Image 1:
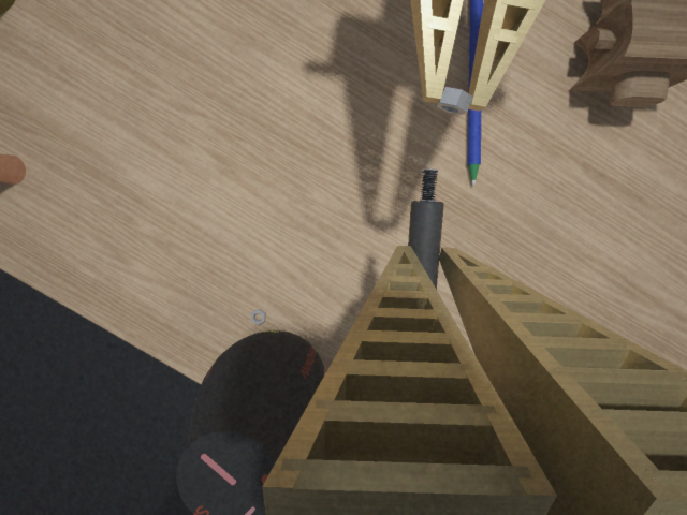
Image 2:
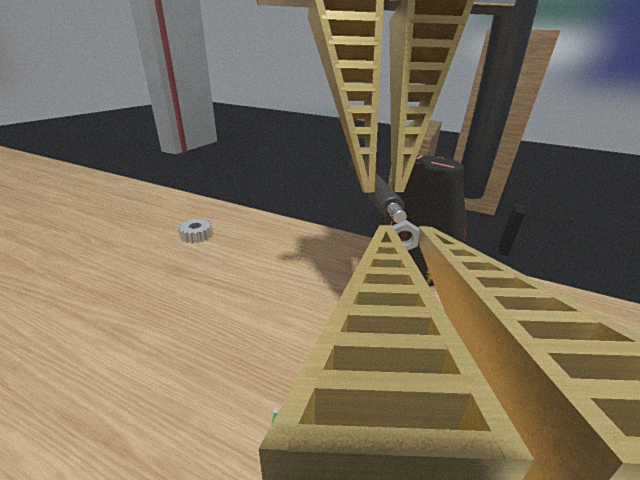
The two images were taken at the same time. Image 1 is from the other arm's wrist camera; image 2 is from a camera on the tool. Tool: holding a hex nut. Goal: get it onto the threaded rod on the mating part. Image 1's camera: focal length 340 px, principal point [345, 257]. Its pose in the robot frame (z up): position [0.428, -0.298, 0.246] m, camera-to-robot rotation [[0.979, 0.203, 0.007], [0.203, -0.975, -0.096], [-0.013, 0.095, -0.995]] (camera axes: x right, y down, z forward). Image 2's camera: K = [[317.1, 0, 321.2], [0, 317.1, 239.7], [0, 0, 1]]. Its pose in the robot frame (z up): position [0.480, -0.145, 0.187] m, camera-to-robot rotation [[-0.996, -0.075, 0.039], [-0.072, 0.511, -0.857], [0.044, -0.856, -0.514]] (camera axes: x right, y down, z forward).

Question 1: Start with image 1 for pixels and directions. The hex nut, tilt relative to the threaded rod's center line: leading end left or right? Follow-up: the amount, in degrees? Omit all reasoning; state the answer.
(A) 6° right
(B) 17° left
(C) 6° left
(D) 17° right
B
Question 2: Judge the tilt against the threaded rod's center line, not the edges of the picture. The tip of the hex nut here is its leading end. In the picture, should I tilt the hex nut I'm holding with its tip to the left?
No
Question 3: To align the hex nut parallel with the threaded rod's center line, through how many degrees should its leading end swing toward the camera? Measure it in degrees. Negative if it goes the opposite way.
1
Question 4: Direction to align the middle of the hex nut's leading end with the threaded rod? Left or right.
Left
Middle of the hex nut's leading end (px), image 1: [450, 109]
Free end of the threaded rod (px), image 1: [430, 169]
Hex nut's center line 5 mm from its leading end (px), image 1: [456, 93]
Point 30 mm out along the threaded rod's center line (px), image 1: [437, 76]
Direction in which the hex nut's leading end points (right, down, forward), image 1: [-0.31, 0.92, 0.25]
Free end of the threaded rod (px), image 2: [400, 217]
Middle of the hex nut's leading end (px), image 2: [404, 233]
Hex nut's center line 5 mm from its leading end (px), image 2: [405, 238]
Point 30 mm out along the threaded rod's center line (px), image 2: [426, 249]
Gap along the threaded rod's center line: 19.5 mm
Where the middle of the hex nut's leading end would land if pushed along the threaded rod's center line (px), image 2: [389, 214]
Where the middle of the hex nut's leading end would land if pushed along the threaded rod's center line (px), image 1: [445, 169]
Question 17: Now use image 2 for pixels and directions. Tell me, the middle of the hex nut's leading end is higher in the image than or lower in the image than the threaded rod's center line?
Higher
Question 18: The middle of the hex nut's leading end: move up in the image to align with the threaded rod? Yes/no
No
